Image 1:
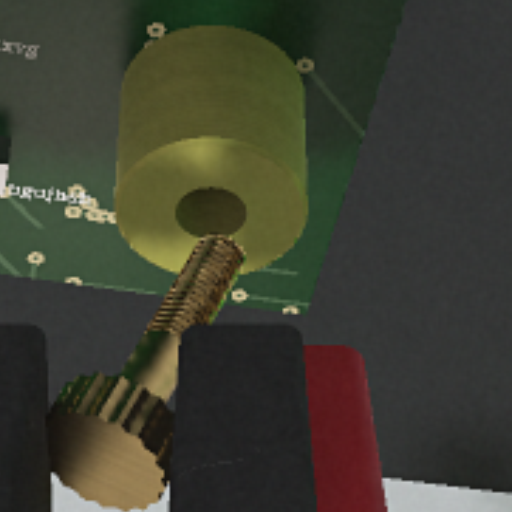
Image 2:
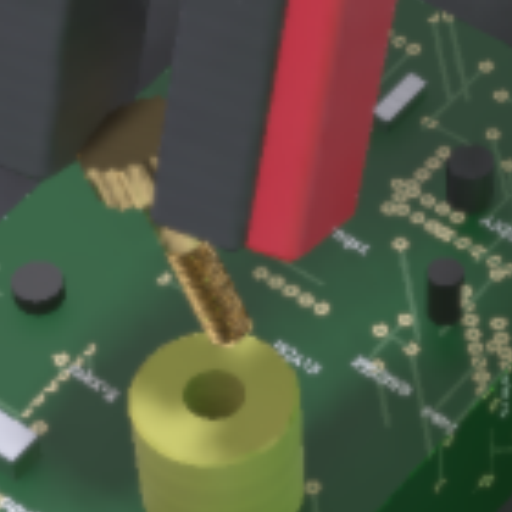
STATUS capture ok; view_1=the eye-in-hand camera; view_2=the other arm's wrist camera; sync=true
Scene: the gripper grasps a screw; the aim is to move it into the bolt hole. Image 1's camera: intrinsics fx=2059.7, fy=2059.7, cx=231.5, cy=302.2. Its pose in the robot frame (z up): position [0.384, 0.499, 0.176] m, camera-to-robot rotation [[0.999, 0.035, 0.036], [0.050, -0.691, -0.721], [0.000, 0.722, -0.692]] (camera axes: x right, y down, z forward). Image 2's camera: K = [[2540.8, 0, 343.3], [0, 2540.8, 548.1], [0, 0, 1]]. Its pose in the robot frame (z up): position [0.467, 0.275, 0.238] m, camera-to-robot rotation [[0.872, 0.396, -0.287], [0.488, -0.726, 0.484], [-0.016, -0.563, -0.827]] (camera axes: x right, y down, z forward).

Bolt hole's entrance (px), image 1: (211, 213)
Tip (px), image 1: (222, 252)
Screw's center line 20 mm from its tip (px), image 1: (113, 440)
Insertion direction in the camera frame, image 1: [0.00, -0.72, 0.69]
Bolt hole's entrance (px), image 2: (214, 394)
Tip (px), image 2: (231, 332)
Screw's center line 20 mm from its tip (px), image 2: (140, 154)
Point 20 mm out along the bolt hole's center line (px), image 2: (199, 244)
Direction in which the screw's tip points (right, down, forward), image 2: [0.34, 0.67, 0.66]
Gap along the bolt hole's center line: 6.6 mm
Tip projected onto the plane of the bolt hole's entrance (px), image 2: (235, 379)
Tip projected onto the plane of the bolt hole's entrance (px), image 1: (222, 191)

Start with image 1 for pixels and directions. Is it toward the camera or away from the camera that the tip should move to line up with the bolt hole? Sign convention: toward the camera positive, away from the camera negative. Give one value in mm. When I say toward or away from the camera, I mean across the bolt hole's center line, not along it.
-2.3

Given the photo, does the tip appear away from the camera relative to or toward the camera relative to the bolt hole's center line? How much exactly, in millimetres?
Toward, 2.3 mm

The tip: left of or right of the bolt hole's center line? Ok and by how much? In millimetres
Right, 0.9 mm

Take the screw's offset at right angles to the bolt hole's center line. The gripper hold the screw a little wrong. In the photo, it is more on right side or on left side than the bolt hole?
Right side

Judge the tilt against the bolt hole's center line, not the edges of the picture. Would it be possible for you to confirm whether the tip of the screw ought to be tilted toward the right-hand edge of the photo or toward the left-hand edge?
It ought to be tilted toward the left-hand edge.
